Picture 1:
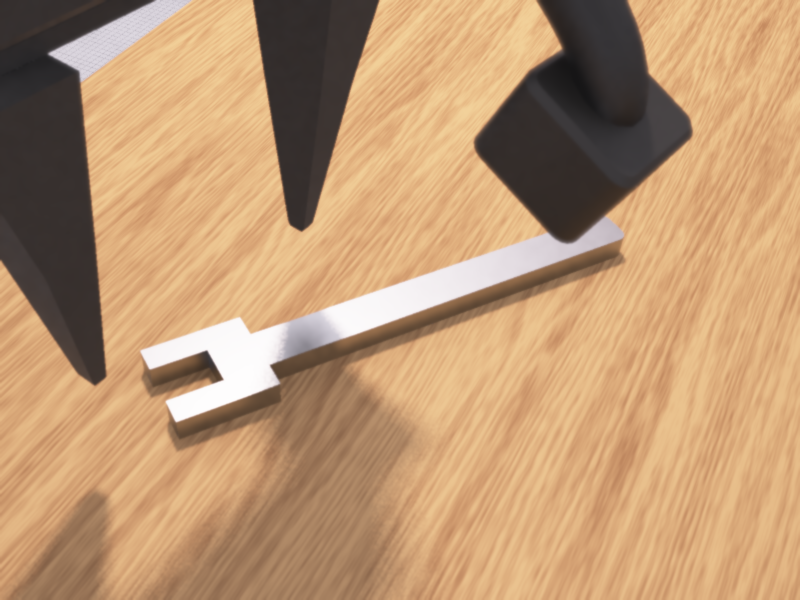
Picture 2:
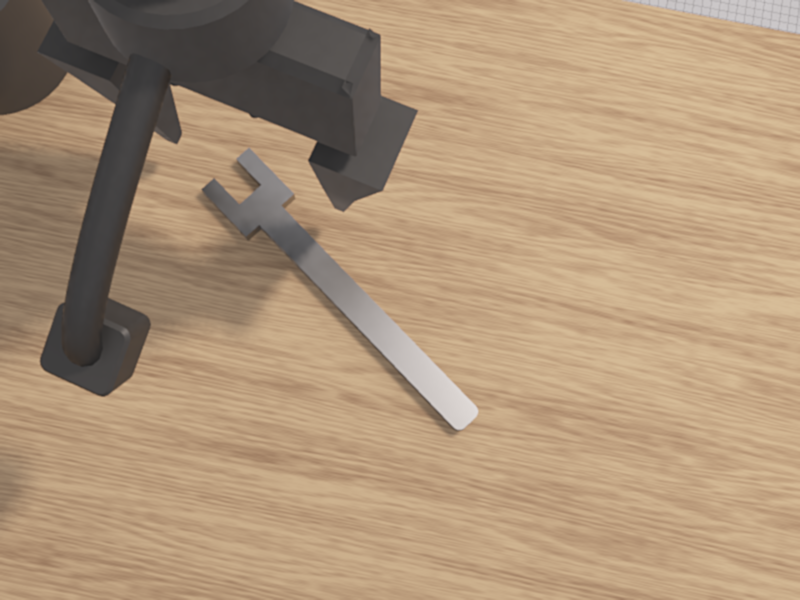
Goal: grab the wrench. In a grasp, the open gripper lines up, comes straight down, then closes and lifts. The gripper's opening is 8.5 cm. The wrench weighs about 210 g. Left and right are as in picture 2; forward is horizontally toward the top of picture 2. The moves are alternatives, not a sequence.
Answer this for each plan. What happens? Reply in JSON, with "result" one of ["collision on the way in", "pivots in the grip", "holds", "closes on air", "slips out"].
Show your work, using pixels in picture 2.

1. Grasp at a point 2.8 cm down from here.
Open fingertips: (189, 158) and (340, 219)
Their height above the table: 0.4 cm
Way in: clear.
The fingers overlap it by 0.5 cm from their tips.
Width at the pads: 2.6 cm
Once gripped, the pads press on it about 15° from head-on.
Weight: about 210 g
Center of mass: (333, 282), 5.8 cm horizontally from the middle of where it's gripped
The pads can hold that.
Answer: {"result": "holds"}

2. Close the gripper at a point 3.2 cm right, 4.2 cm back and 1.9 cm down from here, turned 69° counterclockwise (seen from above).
Open fingertips: (263, 324) and (382, 205)
Their height above the table: 1.3 cm
Way in: clear.
Between the pads: nothing. They close 0.4 cm short of it.
Answer: {"result": "closes on air"}

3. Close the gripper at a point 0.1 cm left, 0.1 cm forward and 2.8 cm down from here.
Open fingertips: (187, 157) and (337, 218)
Their height above the table: 0.4 cm
Way in: clear.
The fingers overlap it by 0.5 cm from their tips.
Width at the pads: 2.7 cm
Once gripped, the pads press on it about 15° from head-on.
Weight: about 210 g
Center of mass: (333, 282), 5.8 cm horizontally from the middle of where it's gripped
The pads can hold that.
Answer: {"result": "holds"}

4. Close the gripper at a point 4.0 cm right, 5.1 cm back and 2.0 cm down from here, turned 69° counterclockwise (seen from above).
Open fingertips: (280, 342) and (399, 223)
Their height above the table: 1.2 cm
Way in: clear.
Between the pads: nothing. They close 0.3 cm short of it.
Answer: {"result": "closes on air"}

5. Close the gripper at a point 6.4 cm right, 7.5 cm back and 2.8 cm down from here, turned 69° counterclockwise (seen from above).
Open fingertips: (329, 393) and (446, 272)
Their height above the table: 0.4 cm
Way in: clear.
The fingers overlap it by 0.4 cm from their tips.
Width at the pads: 1.4 cm
Once gripped, the pads press on it head-on.
Weight: about 210 g
Center of mass: (333, 282), 3.8 cm horizontally from the middle of where it's gripped
The pads can hold that.
Answer: {"result": "holds"}

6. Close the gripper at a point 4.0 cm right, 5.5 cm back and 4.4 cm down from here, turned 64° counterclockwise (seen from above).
Open fingertips: (278, 352) and (402, 247)
Their height above the table: -1.2 cm
Way in: a finger hits the table at (280, 352).
Answer: {"result": "collision on the way in"}
